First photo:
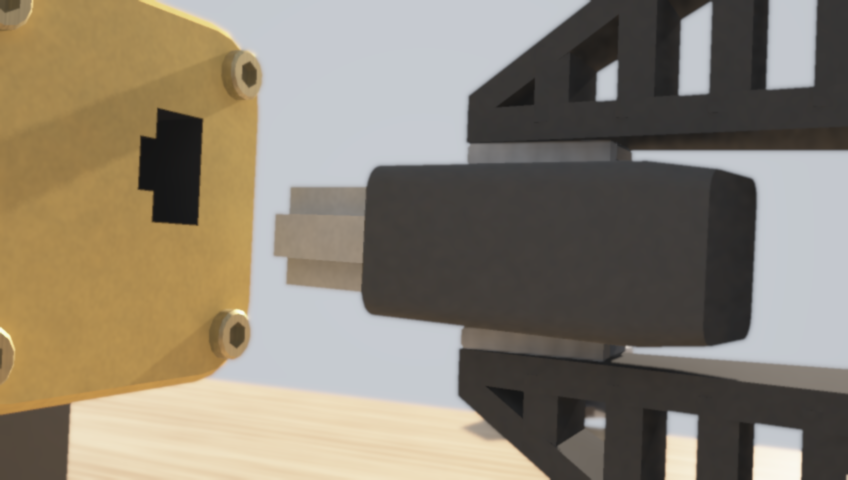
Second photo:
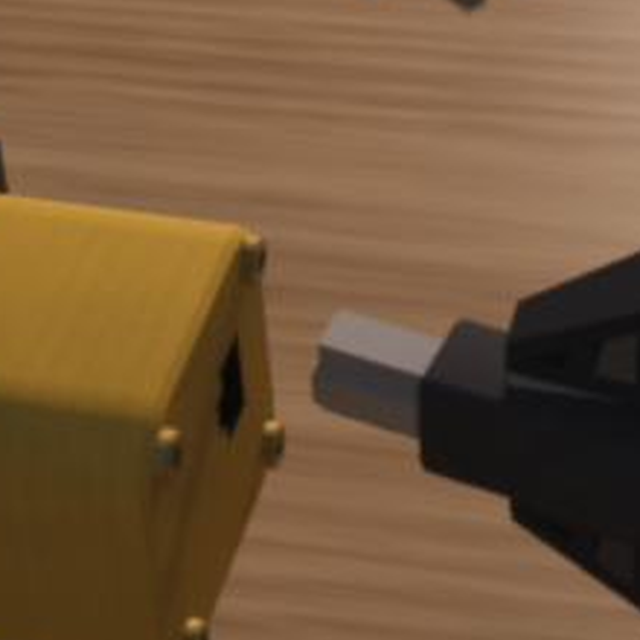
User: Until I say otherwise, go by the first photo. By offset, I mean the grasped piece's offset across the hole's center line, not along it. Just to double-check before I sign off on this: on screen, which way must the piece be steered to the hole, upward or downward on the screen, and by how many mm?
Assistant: Upward, 7.6 mm
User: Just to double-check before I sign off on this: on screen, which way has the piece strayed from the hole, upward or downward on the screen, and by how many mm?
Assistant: Downward, 7.6 mm
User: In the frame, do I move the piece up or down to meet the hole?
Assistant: up
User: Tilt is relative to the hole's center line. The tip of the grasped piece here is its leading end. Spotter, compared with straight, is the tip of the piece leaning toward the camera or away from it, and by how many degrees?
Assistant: Away from the camera, 11°
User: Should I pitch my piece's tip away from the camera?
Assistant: No.
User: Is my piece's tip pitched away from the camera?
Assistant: Yes.
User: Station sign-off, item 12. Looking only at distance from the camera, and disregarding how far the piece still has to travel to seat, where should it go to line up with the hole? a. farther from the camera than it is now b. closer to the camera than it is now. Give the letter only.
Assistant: b
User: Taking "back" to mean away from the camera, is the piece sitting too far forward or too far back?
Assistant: too far back
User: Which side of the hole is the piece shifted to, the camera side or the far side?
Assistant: The far side, 13.5 mm.
